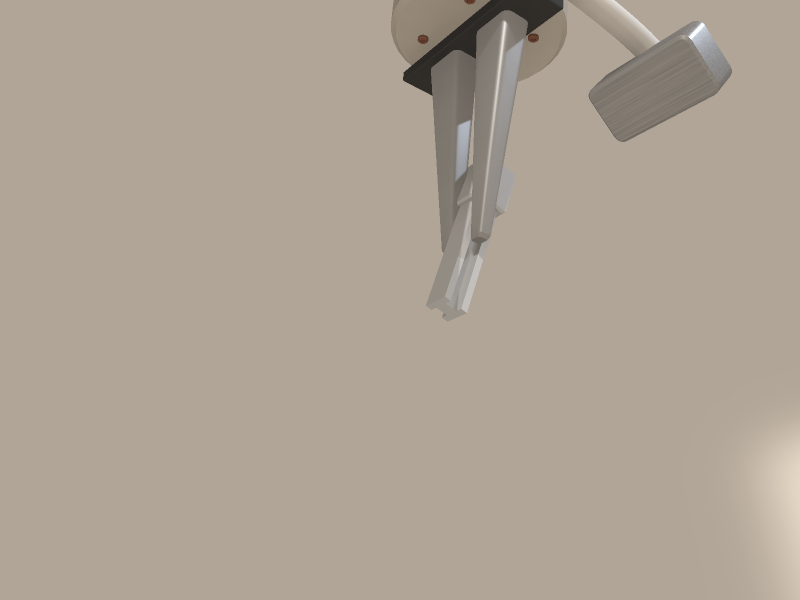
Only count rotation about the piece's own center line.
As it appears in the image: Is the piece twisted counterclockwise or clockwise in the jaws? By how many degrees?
0°

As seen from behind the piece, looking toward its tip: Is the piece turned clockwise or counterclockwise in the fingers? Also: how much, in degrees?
0°
